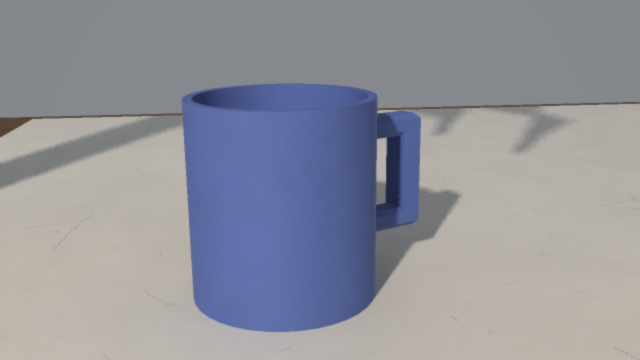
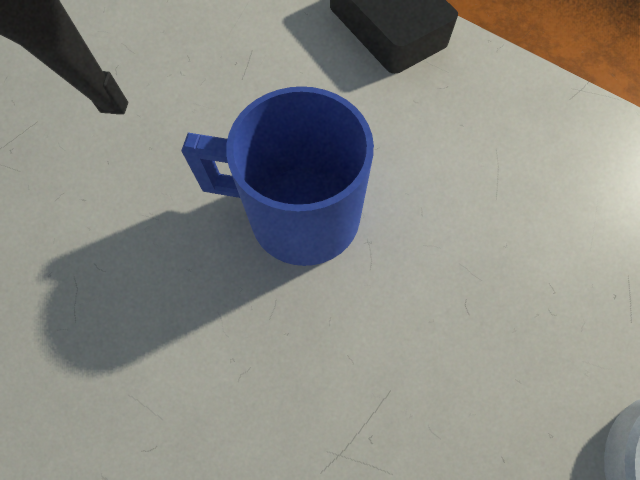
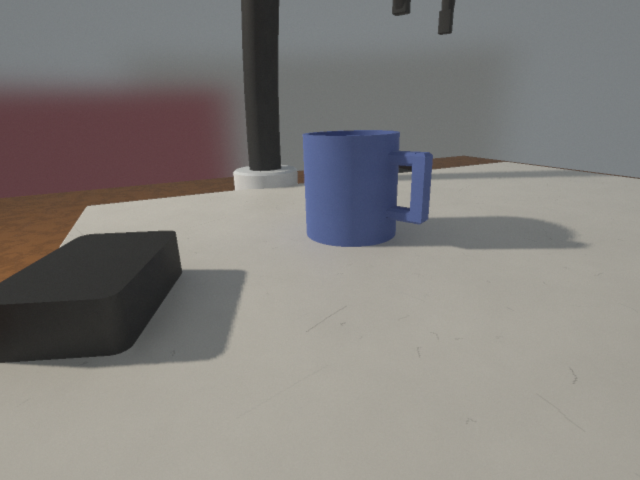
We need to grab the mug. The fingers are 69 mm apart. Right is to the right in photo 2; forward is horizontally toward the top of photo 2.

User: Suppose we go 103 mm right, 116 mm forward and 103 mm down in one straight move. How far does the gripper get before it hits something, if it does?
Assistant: All the way
